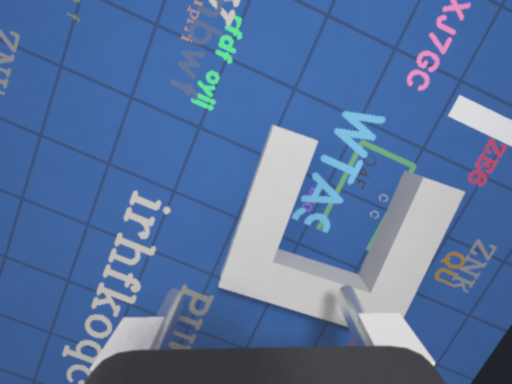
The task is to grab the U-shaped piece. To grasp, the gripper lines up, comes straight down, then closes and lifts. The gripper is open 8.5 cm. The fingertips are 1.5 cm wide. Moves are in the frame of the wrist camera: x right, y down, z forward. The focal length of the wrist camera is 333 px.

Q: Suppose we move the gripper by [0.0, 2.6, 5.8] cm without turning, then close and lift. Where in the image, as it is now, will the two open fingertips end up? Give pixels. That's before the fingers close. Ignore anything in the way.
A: [200, 309] and [318, 307]

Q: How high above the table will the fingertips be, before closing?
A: 0.6 cm

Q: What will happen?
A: A finger hits the U-shaped piece on the way in.

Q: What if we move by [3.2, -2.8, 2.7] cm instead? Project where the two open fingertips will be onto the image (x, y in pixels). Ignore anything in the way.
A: [243, 241] and [379, 239]

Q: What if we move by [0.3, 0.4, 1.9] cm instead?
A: [194, 296] and [335, 294]

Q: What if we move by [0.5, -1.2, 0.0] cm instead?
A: [192, 278] and [347, 275]

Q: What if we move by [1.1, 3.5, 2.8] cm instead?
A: [209, 341] and [344, 339]
